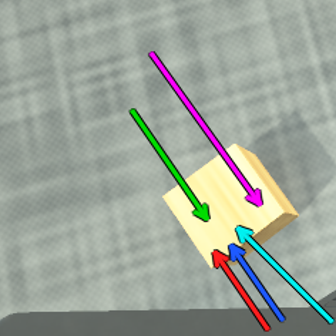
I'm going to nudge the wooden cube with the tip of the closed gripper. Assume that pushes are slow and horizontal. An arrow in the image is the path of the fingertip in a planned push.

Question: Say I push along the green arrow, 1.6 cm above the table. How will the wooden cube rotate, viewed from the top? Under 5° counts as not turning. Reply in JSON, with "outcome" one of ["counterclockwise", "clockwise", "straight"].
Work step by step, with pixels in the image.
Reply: The push goes from (132, 111) to (206, 218).
In the image, it goes mostly down.
The center of mass is at (235, 206). Projected to the push's height, it's at (230, 205).
The push's line passes left of the center of mass.
Pushing down, left of the center of mass, turns it counterclockwise.
Answer: {"outcome": "counterclockwise"}
